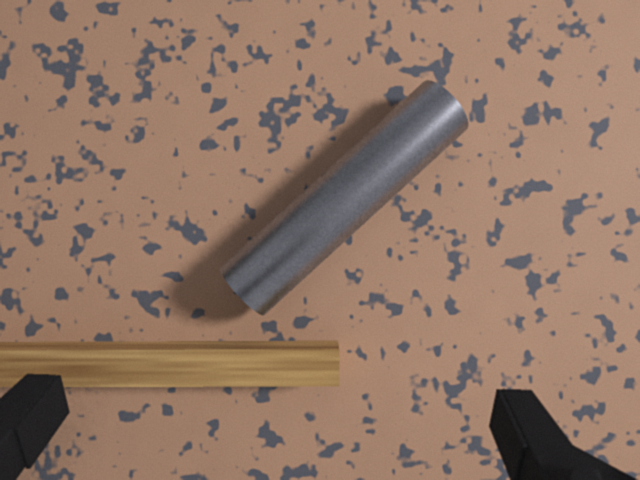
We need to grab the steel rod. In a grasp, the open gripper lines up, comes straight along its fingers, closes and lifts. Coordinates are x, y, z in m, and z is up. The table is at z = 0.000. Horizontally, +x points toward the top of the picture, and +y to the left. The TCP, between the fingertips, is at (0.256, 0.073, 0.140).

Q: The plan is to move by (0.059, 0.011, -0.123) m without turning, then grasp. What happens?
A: A finger hits the steel rod on the way in.

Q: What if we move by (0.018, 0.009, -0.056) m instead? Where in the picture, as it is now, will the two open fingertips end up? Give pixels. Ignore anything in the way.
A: (130, 291) and (407, 299)

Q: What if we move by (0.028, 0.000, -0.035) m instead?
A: (132, 264) and (449, 273)

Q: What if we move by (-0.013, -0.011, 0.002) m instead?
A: (110, 455) and (545, 470)
